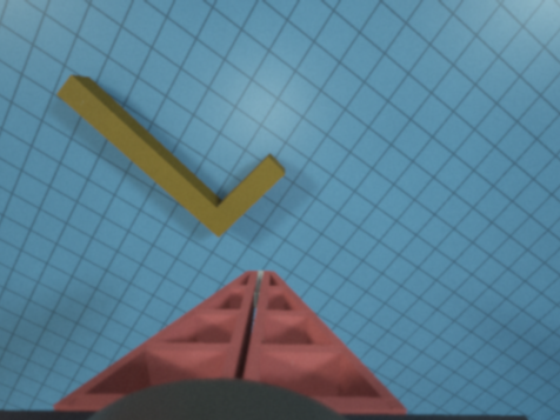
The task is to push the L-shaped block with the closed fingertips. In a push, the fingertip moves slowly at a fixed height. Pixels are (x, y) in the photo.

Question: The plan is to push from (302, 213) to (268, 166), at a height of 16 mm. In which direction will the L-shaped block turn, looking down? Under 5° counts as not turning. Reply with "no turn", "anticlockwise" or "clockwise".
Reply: anticlockwise
